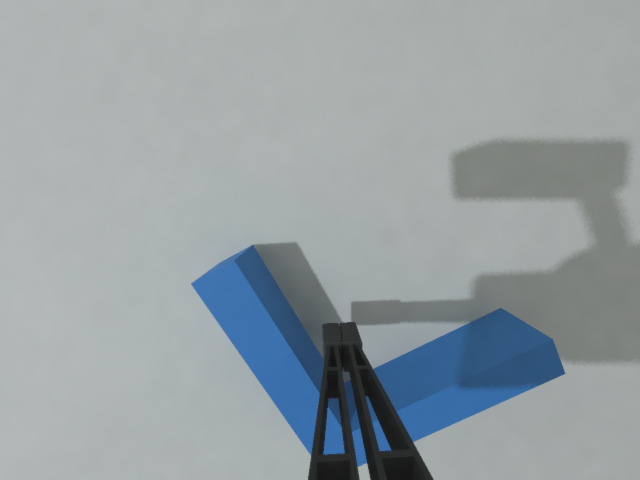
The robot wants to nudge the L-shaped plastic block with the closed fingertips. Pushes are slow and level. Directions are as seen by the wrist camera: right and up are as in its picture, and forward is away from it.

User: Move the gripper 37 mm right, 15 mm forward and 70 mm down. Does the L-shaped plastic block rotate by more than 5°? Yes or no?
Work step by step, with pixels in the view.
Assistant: The push goes from (339, 336) to (402, 447).
In the view, it goes mostly down.
The center of mass is at (360, 369). Projected to the push's height, it's at (362, 378).
The push's line passes through the center of mass.
Pushing down, through the center of mass, slides it with almost no turn.
Answer: No
